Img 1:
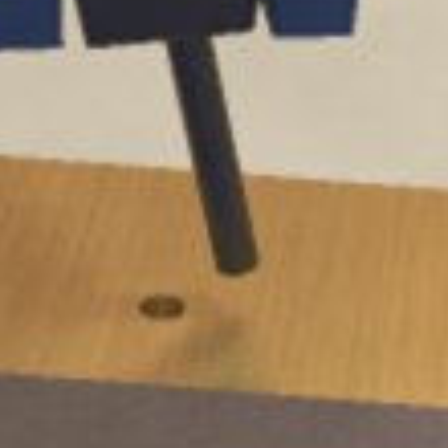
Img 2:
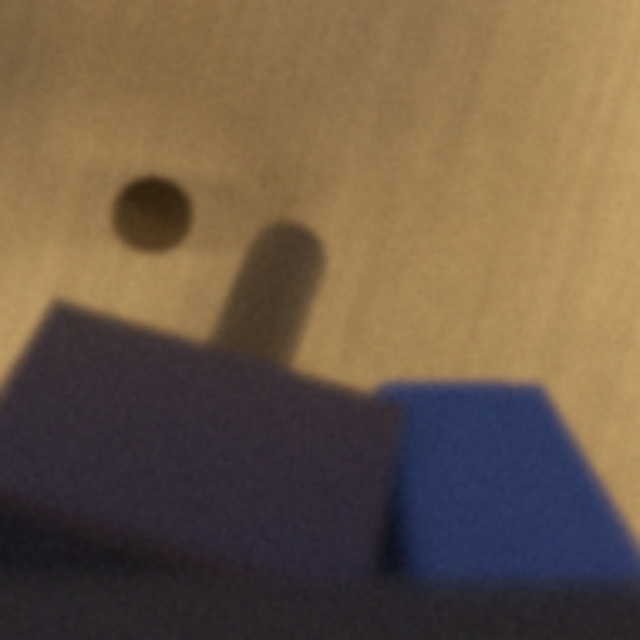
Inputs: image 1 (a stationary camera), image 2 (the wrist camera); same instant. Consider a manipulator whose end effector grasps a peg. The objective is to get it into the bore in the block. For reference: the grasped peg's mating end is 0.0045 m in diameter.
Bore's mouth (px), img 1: [162, 307]
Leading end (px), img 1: [237, 263]
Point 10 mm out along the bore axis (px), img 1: [161, 221]
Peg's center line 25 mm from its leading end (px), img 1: [189, 45]
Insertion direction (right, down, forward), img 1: [-0.05, 0.81, 0.58]
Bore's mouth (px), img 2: [152, 215]
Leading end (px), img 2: [286, 259]
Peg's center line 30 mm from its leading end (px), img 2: [188, 509]
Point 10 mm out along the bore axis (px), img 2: [151, 279]
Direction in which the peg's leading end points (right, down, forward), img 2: [0.18, -0.21, 0.96]
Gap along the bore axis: 5.1 mm
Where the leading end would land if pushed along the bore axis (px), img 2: [282, 228]
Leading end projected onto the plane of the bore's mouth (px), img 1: [237, 307]

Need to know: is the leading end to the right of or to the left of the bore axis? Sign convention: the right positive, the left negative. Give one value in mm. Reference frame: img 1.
+7.5

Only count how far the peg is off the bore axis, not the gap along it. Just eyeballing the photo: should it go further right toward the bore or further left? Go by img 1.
It should go further left.

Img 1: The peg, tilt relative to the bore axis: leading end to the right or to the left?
Right

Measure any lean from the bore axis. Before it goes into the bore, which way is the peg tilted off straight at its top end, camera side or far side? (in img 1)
Camera side

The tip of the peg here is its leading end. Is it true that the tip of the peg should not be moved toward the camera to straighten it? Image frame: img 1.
No
